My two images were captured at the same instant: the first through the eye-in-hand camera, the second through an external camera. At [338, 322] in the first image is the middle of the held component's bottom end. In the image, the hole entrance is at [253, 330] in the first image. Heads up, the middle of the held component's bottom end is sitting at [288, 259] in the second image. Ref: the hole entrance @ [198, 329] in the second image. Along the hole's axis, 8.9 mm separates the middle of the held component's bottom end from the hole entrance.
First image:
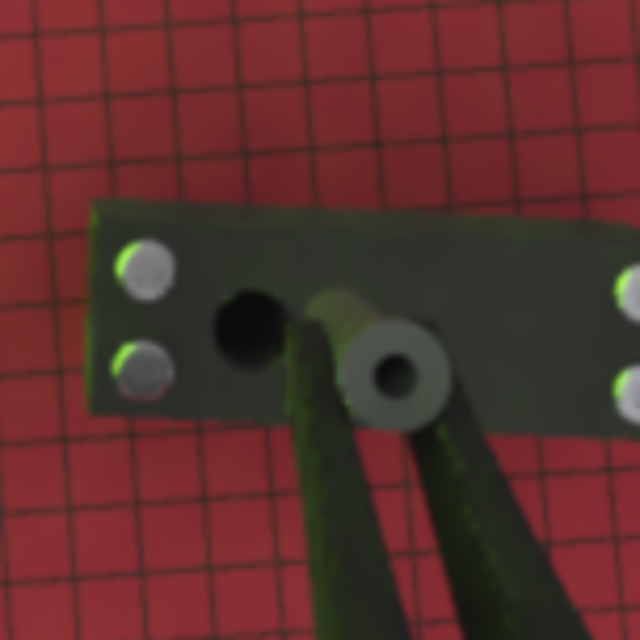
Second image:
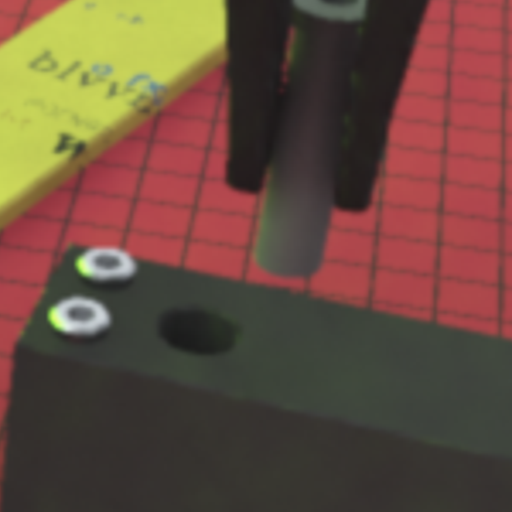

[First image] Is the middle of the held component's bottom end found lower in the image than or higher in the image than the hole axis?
higher
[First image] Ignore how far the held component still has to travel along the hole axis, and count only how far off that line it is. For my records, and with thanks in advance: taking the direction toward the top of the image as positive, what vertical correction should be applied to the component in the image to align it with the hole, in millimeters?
-2.2 mm
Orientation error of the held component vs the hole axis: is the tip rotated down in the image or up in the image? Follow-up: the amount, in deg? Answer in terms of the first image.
0°
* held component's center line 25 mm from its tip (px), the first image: [386, 368]
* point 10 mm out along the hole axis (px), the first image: [265, 346]
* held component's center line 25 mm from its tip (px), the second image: [330, 33]
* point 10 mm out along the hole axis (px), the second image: [211, 247]
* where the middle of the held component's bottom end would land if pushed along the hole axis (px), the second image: [274, 331]
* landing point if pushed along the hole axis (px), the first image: [324, 309]
